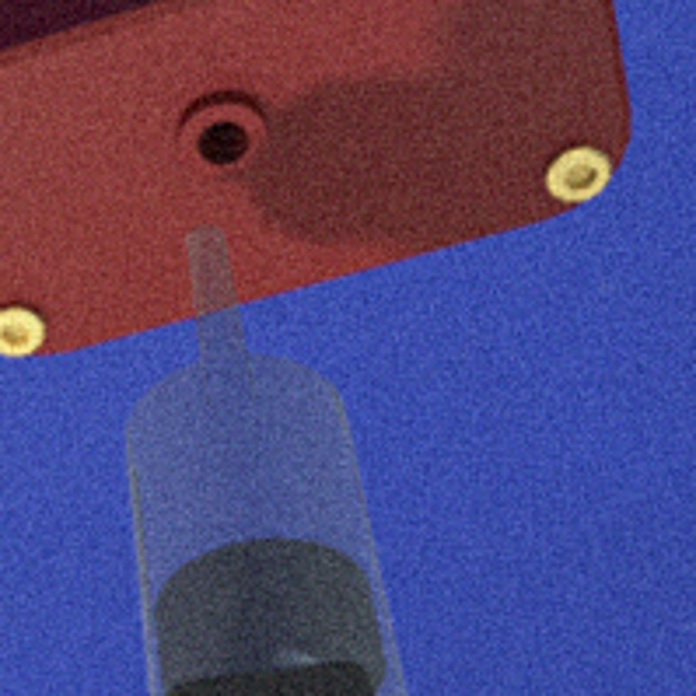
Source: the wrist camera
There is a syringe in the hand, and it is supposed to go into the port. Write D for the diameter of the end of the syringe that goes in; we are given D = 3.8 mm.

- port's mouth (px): (223, 143)
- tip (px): (205, 238)
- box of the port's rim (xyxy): [197, 120, 249, 165]
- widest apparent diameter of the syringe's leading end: 37 px
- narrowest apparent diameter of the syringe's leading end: 27 px
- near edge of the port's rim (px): (220, 121)
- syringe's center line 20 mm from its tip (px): (233, 415)
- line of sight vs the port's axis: 33°
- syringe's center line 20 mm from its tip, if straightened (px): (228, 391)
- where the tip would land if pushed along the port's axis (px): (198, 193)
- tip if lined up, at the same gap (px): (231, 186)
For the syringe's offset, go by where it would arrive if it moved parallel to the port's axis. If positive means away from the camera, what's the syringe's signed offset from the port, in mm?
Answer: +4.7 mm
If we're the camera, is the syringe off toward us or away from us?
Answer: away from us
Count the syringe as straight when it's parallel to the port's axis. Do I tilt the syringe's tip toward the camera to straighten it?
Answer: No.
